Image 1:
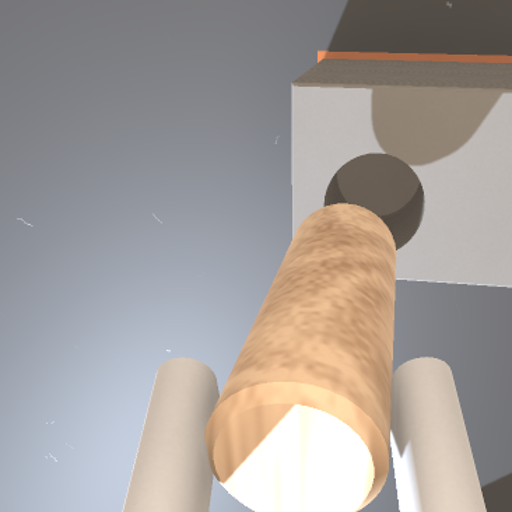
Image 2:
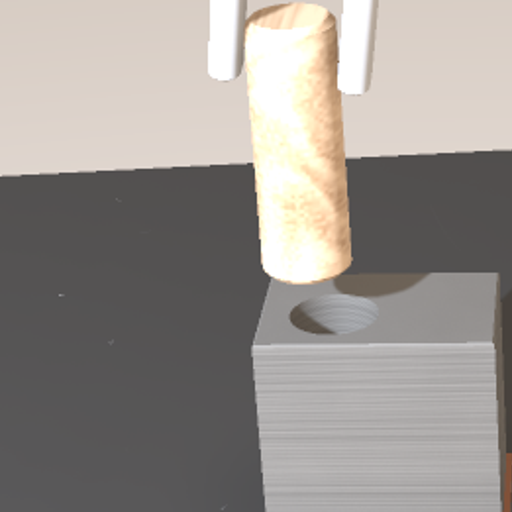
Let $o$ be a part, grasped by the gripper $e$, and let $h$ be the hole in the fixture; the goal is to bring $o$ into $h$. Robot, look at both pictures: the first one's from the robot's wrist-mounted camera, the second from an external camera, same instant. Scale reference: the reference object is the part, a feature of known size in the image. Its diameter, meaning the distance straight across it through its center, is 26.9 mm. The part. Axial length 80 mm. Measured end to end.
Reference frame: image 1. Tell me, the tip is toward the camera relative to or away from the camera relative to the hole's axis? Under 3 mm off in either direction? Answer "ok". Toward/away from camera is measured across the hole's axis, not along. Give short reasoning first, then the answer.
Image 1: tip at (343, 255), hole at (373, 207)
Image 2: tip at (307, 267), hole at (334, 314)
Let g be the gap along the axis, d the offset away from image 1's camera, and s the offset to the right in image 1
s ≈ -5.4 mm
In image 1 it looks 12.1 mm out along the axis: 0.29 g + 0.96 d + 0.06 s = 12.1
In image 2 it looks 14.4 mm out along the axis: 0.89 g - 0.43 d - 0.11 s = 14.4
Solving: g = 19.0 mm, d = 7.2 mm
So: away
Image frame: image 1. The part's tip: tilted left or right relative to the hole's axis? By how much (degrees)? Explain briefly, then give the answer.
Tip at (343, 255)
50 mm back along its center line: (319, 357)
If it were straight, that would be at (319, 357)
The difference has a component of 0.0 px left
At about 5.42 px/mm, that's 0.0 / 5.42 = 0.0 mm
Its tail end leans asin(0.0 / 50) = 0° that way
So: 0°
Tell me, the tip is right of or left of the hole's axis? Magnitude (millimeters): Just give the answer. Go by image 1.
left, 5.4 mm
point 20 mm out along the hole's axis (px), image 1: (369, 232)
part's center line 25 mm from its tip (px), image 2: (302, 191)
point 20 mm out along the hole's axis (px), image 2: (330, 255)
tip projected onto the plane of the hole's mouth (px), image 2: (311, 324)
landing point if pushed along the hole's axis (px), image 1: (349, 230)
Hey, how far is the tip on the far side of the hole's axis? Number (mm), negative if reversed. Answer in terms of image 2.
-5.7
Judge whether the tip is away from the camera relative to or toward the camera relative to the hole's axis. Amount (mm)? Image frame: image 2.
toward, 5.7 mm
